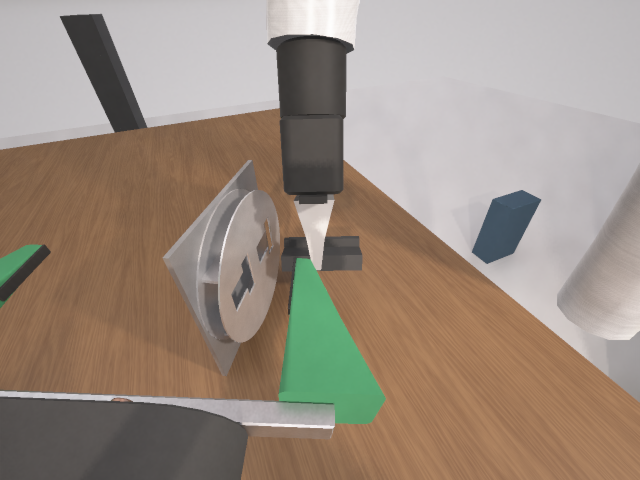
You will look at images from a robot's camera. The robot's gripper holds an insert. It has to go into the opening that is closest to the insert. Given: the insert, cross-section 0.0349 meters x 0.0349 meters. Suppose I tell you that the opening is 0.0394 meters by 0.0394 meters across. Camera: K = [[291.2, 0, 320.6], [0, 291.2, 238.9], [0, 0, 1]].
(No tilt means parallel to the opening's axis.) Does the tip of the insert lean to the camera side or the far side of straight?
It leans to the camera side, by 8°.

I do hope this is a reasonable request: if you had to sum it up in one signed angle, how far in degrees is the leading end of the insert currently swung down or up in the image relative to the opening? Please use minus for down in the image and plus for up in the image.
-7°

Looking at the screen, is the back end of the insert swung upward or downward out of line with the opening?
upward

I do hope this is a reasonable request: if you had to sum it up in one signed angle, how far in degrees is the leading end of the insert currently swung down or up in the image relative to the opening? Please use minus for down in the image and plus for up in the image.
-7°

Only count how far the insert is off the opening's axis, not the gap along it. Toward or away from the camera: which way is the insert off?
Away from the camera

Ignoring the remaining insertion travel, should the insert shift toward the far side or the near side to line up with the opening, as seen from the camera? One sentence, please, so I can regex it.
It should shift toward the near side.

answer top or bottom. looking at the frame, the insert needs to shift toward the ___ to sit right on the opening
top

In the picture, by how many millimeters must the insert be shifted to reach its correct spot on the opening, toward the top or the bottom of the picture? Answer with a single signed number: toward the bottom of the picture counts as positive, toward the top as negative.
-13 mm
